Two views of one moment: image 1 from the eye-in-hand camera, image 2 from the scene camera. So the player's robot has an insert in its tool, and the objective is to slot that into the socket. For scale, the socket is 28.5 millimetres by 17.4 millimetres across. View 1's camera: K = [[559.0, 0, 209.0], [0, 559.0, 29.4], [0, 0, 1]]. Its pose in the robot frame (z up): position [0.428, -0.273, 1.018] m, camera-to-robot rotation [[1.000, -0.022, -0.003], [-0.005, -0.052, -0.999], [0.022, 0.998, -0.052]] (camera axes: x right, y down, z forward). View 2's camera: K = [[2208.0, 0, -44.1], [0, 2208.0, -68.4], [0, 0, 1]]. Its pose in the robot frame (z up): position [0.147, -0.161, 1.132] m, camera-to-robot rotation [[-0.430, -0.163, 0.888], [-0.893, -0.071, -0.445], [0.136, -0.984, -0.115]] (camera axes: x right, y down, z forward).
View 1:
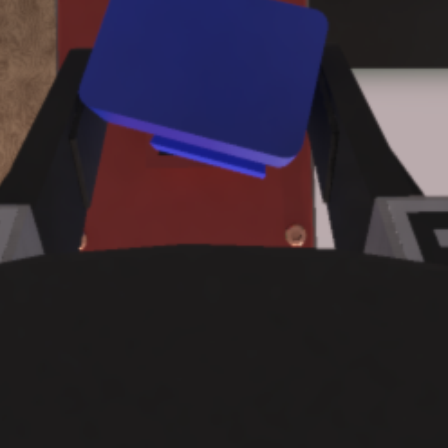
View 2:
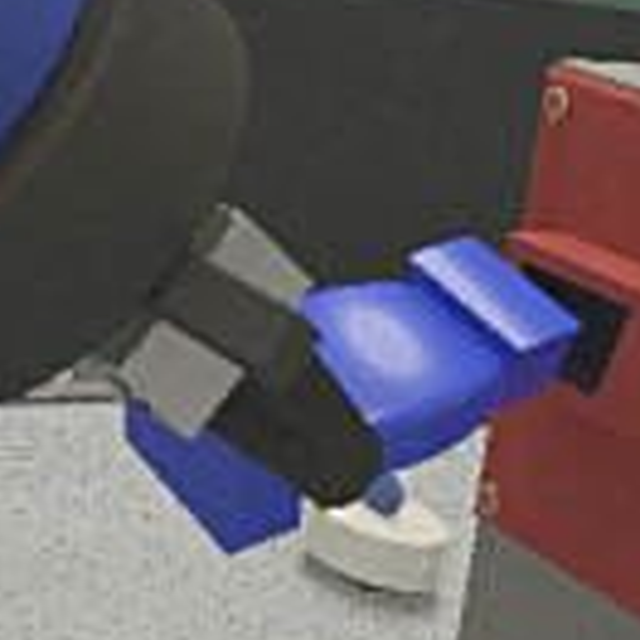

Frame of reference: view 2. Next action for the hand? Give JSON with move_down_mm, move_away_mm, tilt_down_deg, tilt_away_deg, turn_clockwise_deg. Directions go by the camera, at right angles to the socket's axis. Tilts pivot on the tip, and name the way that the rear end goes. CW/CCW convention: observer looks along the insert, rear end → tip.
{"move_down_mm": 2.2, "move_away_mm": -1.7, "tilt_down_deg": -16, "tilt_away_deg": -4, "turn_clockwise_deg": -16}
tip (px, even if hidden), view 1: [217, 131]
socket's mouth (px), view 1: [209, 122]
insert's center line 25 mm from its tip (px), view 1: [214, 113]
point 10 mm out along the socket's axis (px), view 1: [208, 126]
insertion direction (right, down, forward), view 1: [0.00, 0.05, 1.00]
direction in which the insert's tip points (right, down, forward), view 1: [0.04, 0.33, 0.94]
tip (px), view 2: [520, 319]
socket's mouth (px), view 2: [566, 331]
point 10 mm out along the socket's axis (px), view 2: [520, 332]
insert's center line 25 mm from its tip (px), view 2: [403, 362]
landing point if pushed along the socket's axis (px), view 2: [558, 319]
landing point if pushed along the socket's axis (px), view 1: [217, 127]

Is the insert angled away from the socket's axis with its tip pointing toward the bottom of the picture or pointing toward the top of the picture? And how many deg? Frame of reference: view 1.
16 deg down

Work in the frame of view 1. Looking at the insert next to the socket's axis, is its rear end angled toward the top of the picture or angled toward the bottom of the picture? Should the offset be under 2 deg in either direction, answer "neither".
up
